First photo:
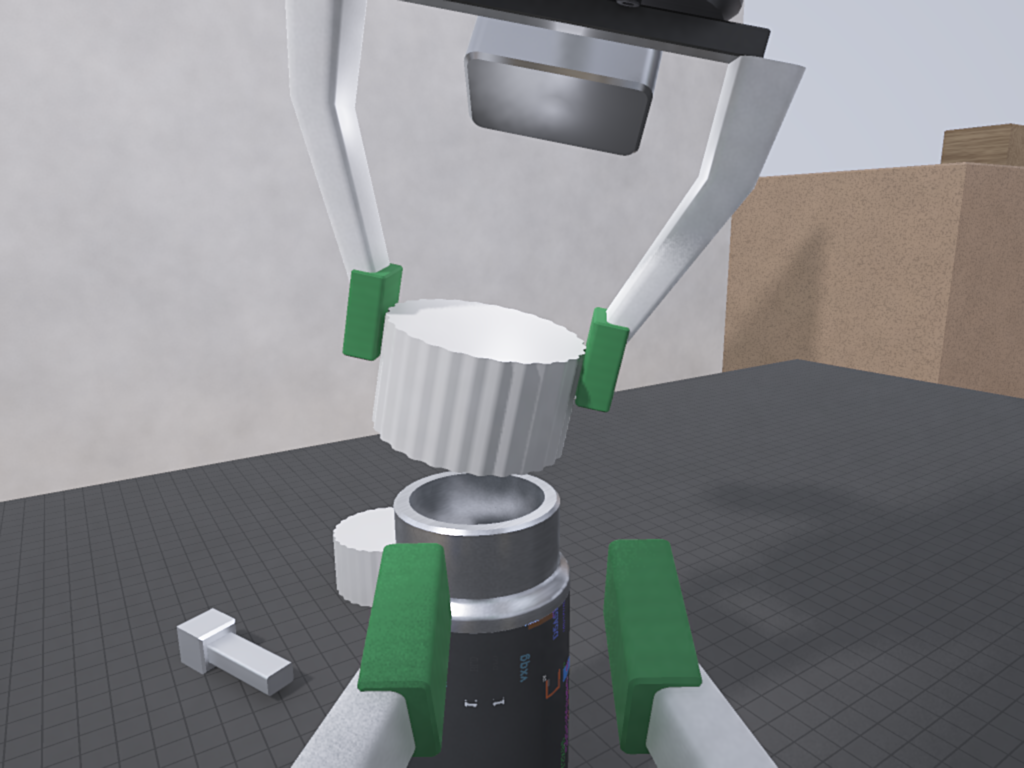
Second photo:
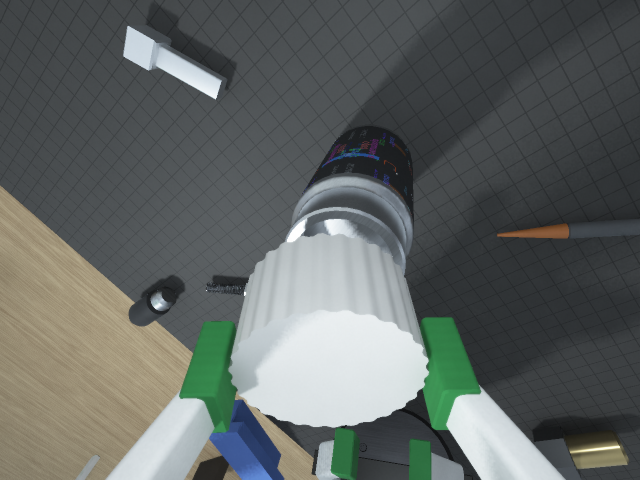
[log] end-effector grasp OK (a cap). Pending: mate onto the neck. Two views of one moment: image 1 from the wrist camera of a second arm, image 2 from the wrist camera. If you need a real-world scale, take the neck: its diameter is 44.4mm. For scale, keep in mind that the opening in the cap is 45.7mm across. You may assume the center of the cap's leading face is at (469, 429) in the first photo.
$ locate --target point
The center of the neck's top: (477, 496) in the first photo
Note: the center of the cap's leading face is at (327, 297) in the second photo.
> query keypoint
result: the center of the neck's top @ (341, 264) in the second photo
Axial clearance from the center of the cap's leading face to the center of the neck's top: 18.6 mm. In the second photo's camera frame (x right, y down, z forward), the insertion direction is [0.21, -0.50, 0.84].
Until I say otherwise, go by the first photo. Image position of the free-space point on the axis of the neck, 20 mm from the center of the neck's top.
(475, 424)

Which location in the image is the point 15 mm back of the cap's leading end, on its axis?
(478, 376)

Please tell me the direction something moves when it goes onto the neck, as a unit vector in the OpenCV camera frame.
[0.01, 0.97, 0.23]

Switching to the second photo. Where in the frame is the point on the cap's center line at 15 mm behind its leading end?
(327, 336)

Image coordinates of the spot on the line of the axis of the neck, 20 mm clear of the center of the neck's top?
(331, 300)

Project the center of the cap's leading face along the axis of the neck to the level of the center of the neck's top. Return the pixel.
(337, 264)

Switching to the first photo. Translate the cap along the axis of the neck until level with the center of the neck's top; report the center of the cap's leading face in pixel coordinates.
(470, 496)

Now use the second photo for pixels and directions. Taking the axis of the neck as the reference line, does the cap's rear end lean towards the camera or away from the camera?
away

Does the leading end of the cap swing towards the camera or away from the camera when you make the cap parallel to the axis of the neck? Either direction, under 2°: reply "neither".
away

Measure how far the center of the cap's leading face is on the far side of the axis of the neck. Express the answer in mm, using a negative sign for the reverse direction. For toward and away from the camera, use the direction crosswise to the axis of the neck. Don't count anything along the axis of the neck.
1

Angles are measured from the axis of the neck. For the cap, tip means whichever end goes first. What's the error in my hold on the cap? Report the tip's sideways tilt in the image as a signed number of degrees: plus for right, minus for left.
-12.7°

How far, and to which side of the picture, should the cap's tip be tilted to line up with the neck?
12.7° to the right

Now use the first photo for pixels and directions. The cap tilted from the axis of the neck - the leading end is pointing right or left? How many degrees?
10.7° left
